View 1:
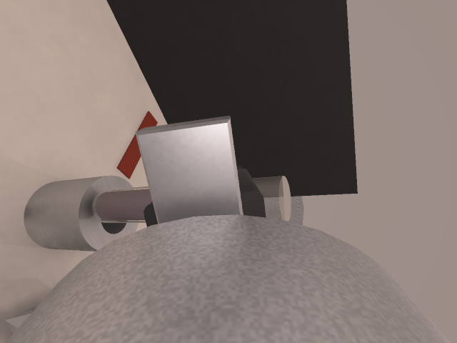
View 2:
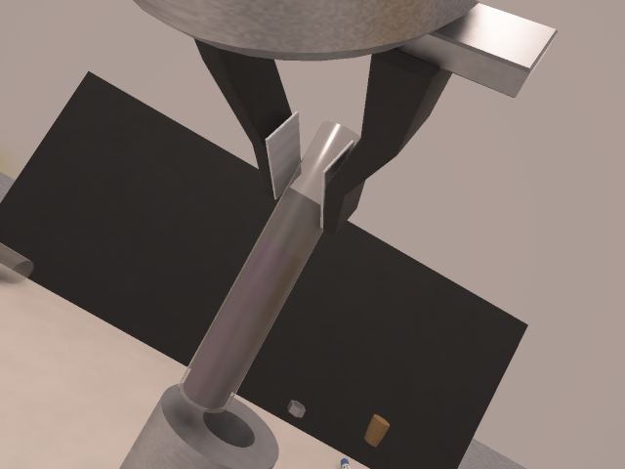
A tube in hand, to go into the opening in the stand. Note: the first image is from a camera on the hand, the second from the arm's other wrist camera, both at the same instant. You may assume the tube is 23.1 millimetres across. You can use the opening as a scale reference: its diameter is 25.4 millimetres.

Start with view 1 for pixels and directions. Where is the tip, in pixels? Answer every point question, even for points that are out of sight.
(106, 206)
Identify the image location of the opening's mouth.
(115, 216)
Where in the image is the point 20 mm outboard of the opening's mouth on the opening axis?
(135, 216)
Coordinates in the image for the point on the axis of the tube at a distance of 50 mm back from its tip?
(162, 203)
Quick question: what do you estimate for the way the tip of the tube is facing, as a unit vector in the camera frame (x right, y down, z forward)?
[-0.90, 0.08, 0.44]
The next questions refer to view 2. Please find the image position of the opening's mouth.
(229, 426)
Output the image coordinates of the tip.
(202, 397)
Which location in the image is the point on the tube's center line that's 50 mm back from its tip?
(260, 291)
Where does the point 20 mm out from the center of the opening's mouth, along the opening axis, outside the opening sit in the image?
(252, 385)
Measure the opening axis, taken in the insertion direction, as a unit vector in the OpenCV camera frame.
[-0.49, 0.87, -0.09]
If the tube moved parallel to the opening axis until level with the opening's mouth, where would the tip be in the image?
(193, 413)
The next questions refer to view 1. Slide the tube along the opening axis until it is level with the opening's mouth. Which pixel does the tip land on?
(98, 206)
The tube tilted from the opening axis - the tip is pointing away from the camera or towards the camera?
Away
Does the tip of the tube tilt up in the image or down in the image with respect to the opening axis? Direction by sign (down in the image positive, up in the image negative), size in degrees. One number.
-0.3
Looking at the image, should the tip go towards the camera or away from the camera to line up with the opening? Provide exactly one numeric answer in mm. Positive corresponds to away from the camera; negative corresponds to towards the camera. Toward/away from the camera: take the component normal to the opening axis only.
15
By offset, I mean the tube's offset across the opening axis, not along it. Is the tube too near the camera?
Yes
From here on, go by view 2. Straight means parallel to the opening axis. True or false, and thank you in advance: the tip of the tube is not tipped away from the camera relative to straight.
False
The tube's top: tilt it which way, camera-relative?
Away from the camera.
